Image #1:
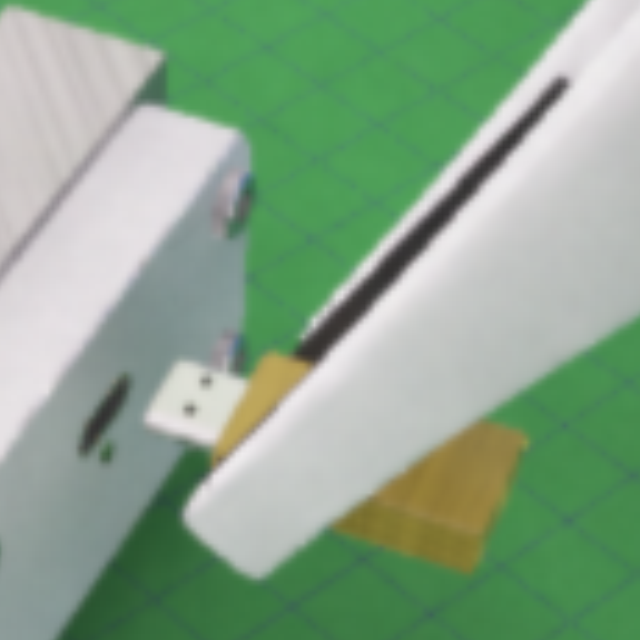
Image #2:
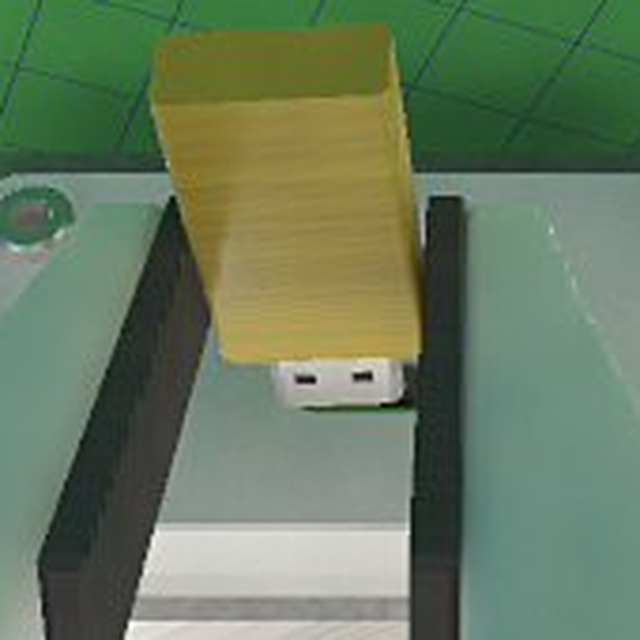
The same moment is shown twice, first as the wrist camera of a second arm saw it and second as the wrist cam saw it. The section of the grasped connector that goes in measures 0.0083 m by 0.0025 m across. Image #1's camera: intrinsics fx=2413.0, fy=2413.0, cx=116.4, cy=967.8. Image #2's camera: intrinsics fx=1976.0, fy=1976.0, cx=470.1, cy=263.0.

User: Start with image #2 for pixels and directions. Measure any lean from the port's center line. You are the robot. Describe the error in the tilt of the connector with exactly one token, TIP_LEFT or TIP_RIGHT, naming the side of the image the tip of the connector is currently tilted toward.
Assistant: TIP_RIGHT

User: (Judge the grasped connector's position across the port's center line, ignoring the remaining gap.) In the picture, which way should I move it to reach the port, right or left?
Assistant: right

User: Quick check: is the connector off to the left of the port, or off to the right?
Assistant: It's off to the left.

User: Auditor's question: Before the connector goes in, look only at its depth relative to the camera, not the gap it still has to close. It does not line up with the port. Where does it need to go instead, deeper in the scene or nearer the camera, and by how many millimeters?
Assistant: Deeper in the scene, 3 mm

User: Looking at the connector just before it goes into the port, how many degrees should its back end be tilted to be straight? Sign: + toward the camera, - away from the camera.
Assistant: +3°

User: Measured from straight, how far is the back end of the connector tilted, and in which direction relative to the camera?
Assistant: 3°, away from the camera

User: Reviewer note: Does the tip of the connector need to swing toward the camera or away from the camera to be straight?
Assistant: The tip needs to swing 3° away from the camera.
